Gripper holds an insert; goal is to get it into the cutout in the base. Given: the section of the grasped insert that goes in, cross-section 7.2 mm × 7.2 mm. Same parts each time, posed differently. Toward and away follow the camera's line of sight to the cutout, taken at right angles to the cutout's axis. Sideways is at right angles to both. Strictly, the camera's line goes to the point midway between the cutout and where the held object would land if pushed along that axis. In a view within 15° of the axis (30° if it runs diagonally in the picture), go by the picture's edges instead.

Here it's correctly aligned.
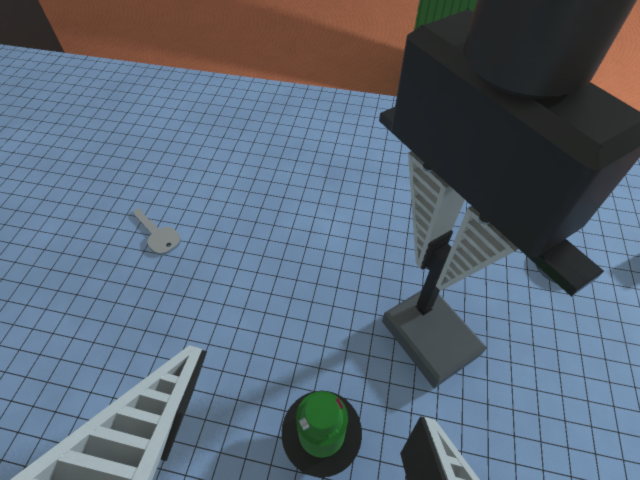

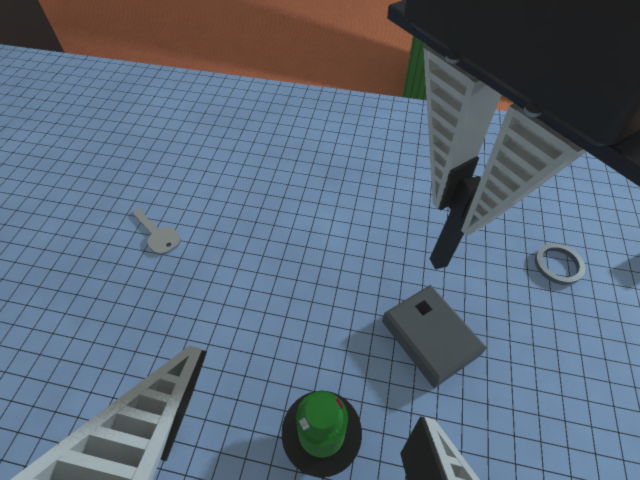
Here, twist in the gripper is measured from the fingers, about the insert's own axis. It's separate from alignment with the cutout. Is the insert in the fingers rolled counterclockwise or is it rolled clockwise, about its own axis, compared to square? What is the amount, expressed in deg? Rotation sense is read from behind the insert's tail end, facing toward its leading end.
Clockwise, 16 degrees

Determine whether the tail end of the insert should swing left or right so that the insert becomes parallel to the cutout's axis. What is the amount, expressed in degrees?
Left, 2 degrees
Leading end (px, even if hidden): [437, 263]
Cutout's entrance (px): [423, 307]
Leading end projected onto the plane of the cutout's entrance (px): [418, 310]
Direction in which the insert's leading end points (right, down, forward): [-0.05, 0.61, 0.79]
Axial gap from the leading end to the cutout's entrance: 55.6 mm

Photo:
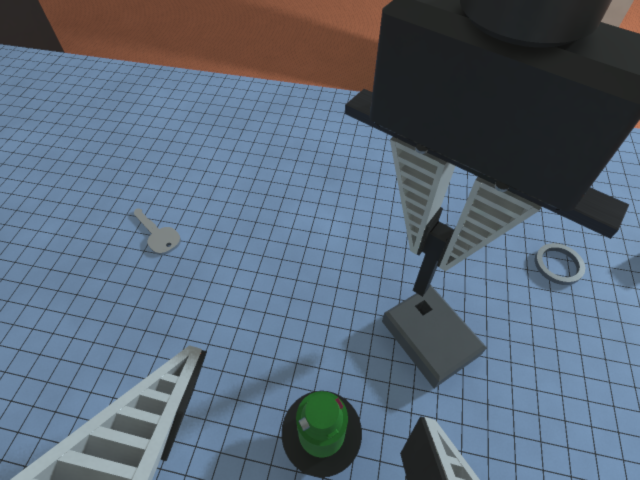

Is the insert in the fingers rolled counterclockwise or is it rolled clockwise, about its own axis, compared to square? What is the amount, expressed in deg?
Clockwise, 1 degree

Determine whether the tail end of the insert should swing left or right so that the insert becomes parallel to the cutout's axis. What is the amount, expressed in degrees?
0 degrees
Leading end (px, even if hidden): [420, 290]
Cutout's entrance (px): [423, 307]
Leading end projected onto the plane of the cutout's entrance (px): [415, 303]
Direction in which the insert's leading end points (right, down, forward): [0.00, 0.59, 0.80]
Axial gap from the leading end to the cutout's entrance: 17.2 mm

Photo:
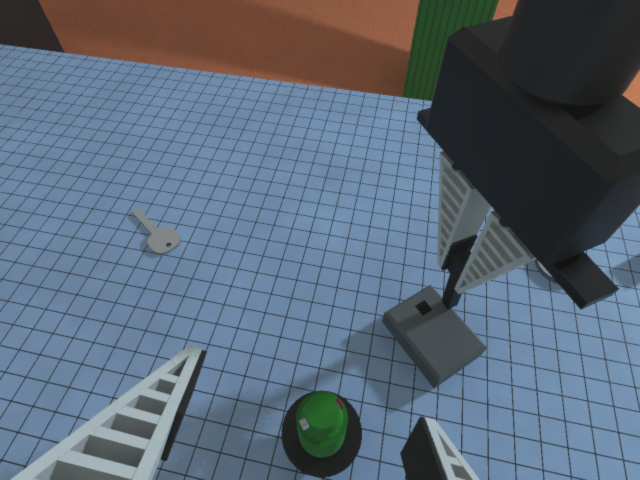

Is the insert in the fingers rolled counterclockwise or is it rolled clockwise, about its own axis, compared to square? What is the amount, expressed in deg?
0 degrees

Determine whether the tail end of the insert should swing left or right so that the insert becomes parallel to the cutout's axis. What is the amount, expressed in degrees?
Right, 3 degrees
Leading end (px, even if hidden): [449, 303]
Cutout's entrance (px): [423, 307]
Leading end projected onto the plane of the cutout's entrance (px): [448, 303]
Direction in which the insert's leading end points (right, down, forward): [0.11, 0.53, 0.84]
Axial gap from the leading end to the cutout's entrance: 0.6 mm
